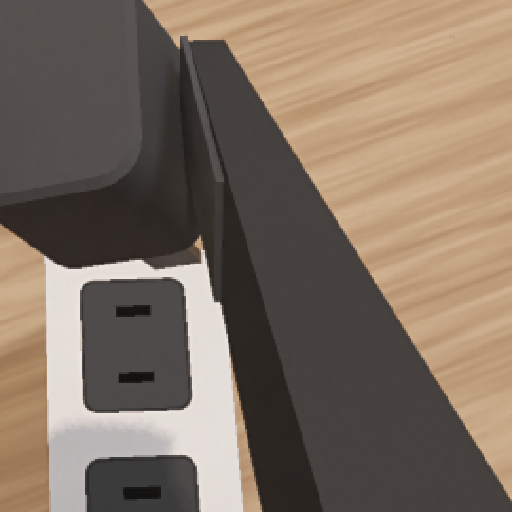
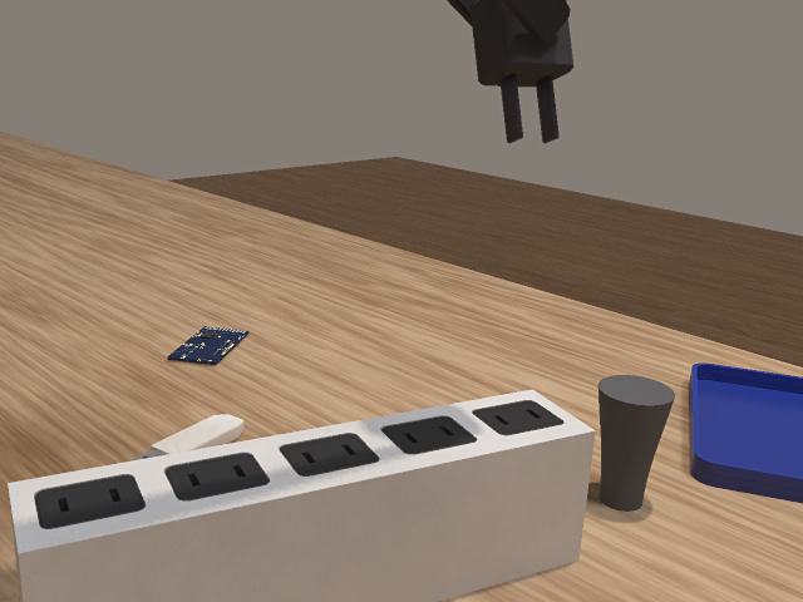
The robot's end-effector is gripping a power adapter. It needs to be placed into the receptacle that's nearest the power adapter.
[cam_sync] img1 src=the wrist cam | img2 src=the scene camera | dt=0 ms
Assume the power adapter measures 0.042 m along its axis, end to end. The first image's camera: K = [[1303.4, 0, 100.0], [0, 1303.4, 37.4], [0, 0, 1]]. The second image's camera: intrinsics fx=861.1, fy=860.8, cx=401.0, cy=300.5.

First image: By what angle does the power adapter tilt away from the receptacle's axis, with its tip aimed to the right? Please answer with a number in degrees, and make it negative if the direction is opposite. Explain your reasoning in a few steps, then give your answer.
Tip at [175, 213]
30 mm back along its center line: [87, 126]
If it were straight, that would be at [191, 120]
The difference has a component of 103.6 px to the left
At about 9.31 px/mm, that's 103.6 / 9.31 = 11.1 mm
Its rear end leans asin(11.1 / 30) = 22° that way, so its tip points to the right
Answer: 22
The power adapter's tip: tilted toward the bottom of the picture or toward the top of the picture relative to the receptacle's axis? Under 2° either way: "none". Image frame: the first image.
none
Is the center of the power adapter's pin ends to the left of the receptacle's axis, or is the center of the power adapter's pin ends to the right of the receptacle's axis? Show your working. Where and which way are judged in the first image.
Tip at [175, 213], receptacle at [134, 343]
Gap along the axis ≈ 90.6 mm
Pushed straight in, it lands at [147, 372]
Its miss has a component of 12.4 px to the right
Scale that way ≈ 5.26 px/mm
Offset = 12.4 / 5.26 = 2.4 mm
Answer: right
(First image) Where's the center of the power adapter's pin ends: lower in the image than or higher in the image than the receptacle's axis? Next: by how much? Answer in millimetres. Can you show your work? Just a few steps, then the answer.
Tip at [175, 213], receptacle at [134, 343]
Gap along the axis ≈ 90.6 mm
Pushed straight in, it lands at [147, 372]
Its miss has a component of 29.1 px toward the bottom of the picture
Scale that way ≈ 5.28 px/mm
Offset = 29.1 / 5.28 = 5.5 mm
Answer: lower, 5.5 mm
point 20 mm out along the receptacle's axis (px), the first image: [138, 316]
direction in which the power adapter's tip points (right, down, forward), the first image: [0.36, 0.43, 0.83]
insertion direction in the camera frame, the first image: [-0.01, 0.45, 0.89]
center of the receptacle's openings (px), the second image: [517, 416]
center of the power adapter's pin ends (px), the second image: [533, 141]
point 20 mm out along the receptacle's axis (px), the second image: [523, 360]
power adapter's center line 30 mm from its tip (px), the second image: [521, 40]
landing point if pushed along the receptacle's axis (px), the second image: [507, 422]
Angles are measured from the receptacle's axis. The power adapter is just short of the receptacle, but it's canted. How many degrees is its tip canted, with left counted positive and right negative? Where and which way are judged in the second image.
-12°
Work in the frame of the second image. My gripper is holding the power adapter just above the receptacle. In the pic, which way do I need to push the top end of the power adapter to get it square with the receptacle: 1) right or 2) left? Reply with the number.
1
